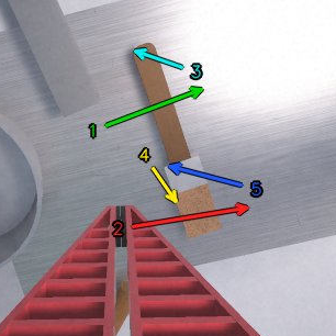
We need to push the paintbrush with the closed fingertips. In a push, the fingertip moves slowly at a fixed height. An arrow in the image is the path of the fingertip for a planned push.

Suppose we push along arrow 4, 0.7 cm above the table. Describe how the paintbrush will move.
It slides along with almost no turn.
